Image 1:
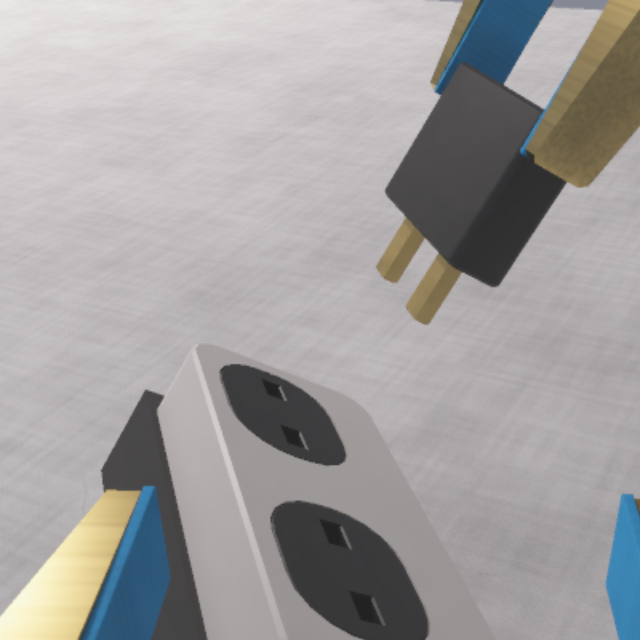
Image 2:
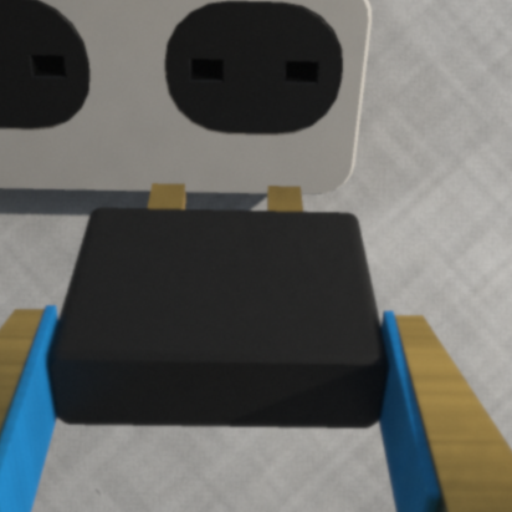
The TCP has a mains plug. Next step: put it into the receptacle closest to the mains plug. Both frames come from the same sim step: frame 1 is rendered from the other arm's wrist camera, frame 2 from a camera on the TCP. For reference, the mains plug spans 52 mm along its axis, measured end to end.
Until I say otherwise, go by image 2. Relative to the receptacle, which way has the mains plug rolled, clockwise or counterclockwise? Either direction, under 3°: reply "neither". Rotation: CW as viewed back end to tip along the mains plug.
neither

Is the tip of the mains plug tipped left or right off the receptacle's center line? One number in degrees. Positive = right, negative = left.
0

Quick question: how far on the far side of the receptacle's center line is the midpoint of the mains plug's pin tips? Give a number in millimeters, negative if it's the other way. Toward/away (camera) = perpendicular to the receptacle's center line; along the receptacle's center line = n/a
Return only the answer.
7

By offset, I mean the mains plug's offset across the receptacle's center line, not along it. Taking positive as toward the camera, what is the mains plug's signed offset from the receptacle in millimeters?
-7 mm

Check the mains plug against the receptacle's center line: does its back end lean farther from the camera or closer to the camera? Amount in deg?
0°
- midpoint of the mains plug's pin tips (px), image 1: (399, 296)
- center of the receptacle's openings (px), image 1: (283, 412)
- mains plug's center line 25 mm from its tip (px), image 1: (456, 204)
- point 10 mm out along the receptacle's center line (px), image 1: (303, 380)
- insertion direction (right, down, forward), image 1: [-0.53, 0.80, 0.28]
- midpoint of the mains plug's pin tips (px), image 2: (226, 192)
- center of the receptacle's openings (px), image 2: (253, 71)
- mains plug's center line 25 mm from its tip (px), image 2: (223, 272)
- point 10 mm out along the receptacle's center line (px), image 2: (254, 90)
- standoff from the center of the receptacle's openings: 41 mm
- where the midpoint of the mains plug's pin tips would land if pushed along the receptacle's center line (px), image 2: (230, 100)
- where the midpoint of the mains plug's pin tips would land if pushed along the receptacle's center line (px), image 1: (314, 433)
